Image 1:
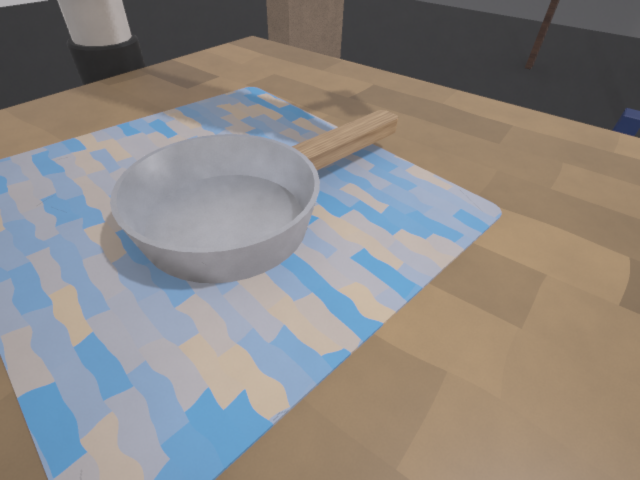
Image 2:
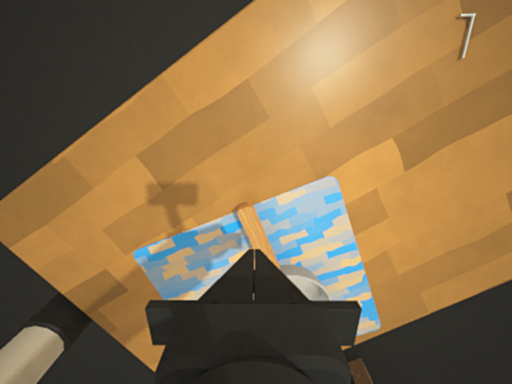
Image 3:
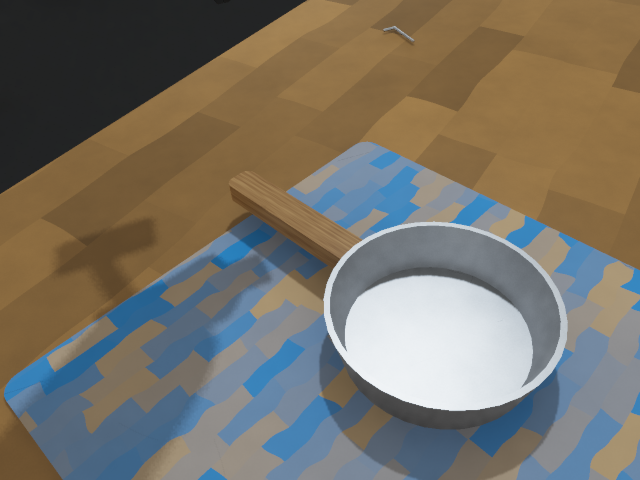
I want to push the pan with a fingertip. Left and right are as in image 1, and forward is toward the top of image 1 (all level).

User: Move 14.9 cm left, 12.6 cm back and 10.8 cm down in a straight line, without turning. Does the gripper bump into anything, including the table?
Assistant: No
